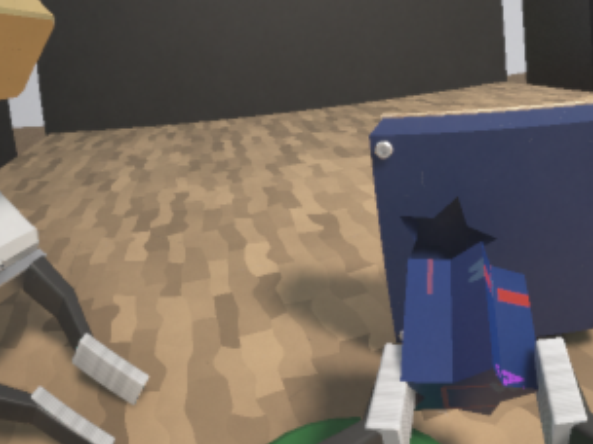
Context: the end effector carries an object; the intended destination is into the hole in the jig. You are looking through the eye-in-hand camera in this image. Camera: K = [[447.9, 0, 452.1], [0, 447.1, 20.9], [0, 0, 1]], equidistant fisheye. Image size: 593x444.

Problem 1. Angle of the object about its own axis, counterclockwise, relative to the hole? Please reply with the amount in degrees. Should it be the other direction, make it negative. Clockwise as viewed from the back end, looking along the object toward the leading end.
-1
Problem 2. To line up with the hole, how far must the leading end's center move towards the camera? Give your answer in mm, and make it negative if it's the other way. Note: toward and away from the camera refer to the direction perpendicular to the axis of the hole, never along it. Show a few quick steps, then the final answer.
Leading end at [462, 278], hole at [444, 241]
Gap along the axis ≈ 31.7 mm
Pushed straight in, it lands at [462, 236]
Its miss has a component of 5.6 px closer to the camera
Scale that way ≈ 2.13 px/mm
Offset = 5.6 / 2.13 = 2.6 mm
Answer: -2.6
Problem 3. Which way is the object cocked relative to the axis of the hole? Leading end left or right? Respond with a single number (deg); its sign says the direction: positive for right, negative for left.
-3
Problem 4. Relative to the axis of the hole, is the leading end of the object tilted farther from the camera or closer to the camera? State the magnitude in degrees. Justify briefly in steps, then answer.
If it were straight, the object would be seen about 33° from end-on
It's seen about 54° from end-on
Its back end leans 54 - 33 = 21° farther from the camera, so its leading end points closer to the camera
Answer: 21° closer
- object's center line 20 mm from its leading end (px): [464, 328]
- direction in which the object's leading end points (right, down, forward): [-0.02, -0.35, 0.94]
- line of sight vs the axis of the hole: 29°
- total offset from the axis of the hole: 7.6 mm
